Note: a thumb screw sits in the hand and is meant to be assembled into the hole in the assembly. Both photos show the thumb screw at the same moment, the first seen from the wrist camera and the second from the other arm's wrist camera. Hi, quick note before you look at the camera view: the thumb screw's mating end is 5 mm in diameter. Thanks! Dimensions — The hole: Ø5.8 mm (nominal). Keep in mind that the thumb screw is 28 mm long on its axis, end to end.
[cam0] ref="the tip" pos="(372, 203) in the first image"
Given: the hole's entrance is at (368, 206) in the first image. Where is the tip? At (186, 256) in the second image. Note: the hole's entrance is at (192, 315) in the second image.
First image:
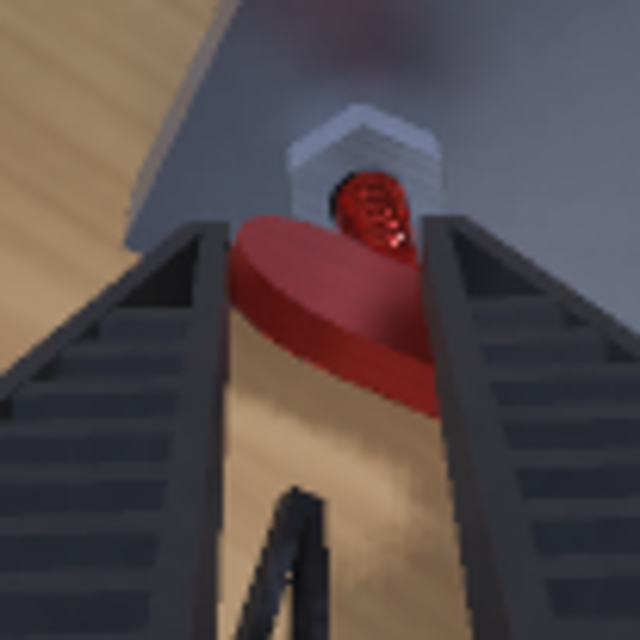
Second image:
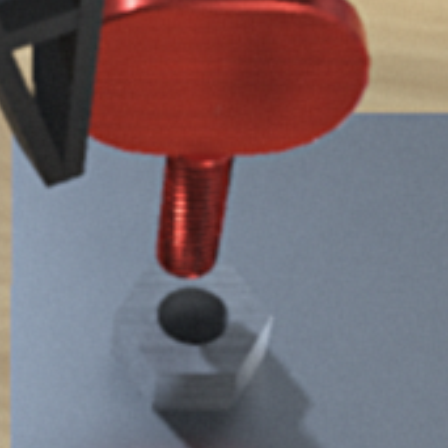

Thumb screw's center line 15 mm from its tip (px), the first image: (383, 287)
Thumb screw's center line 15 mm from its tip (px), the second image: (204, 125)
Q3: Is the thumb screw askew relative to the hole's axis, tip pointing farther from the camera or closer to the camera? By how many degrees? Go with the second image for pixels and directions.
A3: 0.0°
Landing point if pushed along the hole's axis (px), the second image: (180, 296)
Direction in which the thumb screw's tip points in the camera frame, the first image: [0.00, -0.19, 0.98]
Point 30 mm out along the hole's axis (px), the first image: (389, 387)
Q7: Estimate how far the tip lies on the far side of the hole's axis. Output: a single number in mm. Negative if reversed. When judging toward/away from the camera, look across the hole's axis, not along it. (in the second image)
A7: 2
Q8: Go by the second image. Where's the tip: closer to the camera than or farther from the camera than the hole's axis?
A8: Farther
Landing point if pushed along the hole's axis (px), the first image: (369, 178)
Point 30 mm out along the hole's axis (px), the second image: (232, 46)
